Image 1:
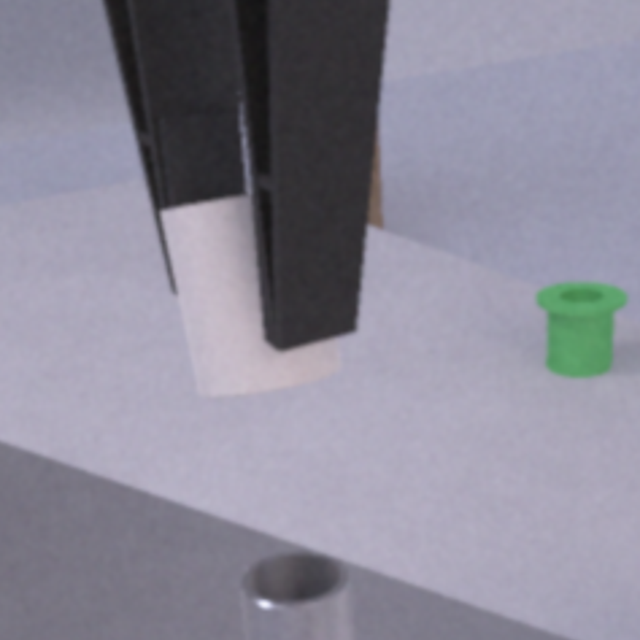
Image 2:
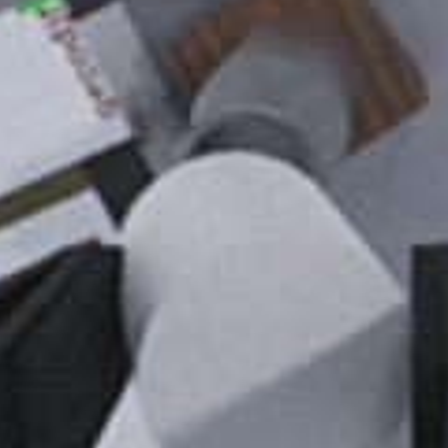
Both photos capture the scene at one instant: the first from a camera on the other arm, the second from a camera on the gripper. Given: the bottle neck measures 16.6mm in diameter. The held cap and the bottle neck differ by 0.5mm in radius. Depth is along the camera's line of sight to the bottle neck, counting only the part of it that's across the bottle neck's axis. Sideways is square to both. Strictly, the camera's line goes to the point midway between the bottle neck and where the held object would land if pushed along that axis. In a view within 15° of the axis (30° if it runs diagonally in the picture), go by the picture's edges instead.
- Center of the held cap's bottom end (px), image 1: (271, 381)
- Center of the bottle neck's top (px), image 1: (295, 577)
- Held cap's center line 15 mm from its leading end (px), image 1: (249, 272)
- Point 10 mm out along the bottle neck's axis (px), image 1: (290, 518)
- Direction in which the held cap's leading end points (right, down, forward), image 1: [0.17, 0.95, 0.27]
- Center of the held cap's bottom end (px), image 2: (232, 263)
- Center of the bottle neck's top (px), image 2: (246, 180)
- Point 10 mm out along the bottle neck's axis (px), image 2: (235, 203)
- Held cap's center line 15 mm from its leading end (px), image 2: (260, 322)
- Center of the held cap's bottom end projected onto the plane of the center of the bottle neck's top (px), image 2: (266, 179)
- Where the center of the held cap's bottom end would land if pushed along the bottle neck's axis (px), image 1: (287, 571)
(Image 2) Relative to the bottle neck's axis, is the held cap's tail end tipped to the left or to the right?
Right
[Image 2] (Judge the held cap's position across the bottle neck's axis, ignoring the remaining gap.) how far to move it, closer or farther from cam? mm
farther, 1.0 mm
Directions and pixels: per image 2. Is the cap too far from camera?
No
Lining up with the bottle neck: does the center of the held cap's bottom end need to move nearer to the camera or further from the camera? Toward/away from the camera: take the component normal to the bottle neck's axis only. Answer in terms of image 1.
Nearer
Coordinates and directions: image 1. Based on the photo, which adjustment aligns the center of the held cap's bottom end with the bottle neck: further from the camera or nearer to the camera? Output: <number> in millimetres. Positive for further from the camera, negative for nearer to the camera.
-1.9
